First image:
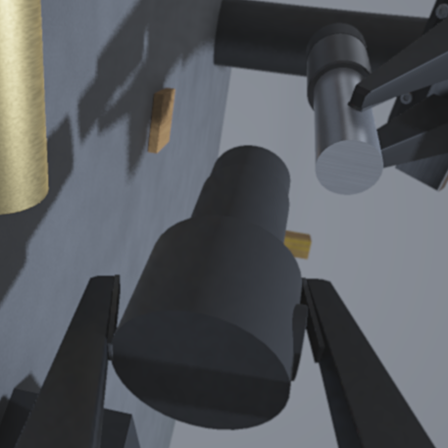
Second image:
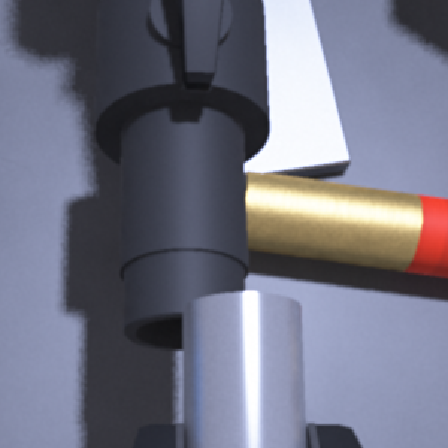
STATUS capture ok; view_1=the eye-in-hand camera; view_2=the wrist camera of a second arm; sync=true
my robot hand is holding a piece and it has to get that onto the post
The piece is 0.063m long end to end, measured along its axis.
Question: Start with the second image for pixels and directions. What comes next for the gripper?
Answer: Swing the piece's tail end 4° towards the camera, pivoting on its leading end. Move the piece 8.6 mm right and 23.0 mm towards the camera. Then push it straight on.
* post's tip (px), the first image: [348, 168]
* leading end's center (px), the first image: [250, 179]
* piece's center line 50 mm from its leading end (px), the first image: [211, 320]
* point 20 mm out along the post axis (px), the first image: [354, 216]
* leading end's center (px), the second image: [185, 334]
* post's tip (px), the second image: [241, 309]
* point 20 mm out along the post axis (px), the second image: [238, 175]
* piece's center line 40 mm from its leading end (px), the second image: [182, 124]
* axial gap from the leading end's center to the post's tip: 2.4 mm
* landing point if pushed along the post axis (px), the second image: [185, 347]
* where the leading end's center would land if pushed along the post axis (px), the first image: [251, 174]

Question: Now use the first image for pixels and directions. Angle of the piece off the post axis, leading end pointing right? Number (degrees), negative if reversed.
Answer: 4

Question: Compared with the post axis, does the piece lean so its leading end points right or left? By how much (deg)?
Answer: right, 4°
